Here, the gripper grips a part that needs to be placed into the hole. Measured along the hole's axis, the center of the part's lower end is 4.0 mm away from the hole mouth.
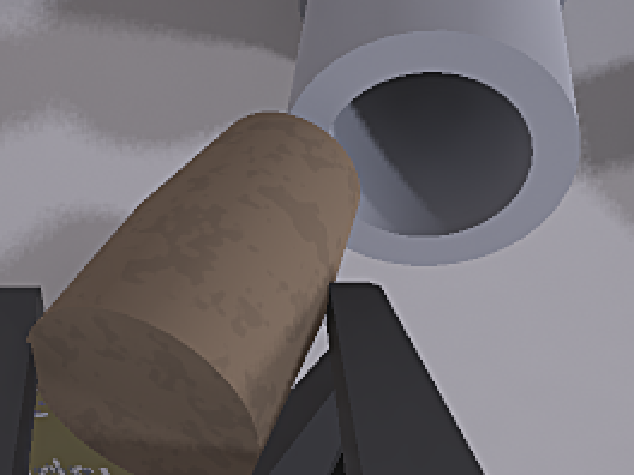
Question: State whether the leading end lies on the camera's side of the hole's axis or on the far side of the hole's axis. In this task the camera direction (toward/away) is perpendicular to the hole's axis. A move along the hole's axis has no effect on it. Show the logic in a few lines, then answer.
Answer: Leading end at [286, 178], hole at [425, 160]
Gap along the axis ≈ 4.0 mm
Pushed straight in, it lands at [289, 160]
Its miss has a component of 9.3 px away from the camera
Scale that way ≈ 5.89 px/mm
Offset = 9.3 / 5.89 = 1.6 mm
Final answer: Far side
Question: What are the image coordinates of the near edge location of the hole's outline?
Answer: [439, 72]
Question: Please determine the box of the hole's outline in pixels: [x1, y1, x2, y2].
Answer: [323, 72, 531, 236]
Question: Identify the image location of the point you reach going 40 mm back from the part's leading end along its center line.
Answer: [151, 385]
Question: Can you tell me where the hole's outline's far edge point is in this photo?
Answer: [413, 236]
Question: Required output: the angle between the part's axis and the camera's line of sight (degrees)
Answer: 43°
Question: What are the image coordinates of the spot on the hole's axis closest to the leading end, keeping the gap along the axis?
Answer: [424, 179]
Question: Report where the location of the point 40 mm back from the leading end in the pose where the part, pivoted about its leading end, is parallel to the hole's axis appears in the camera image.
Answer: [247, 407]
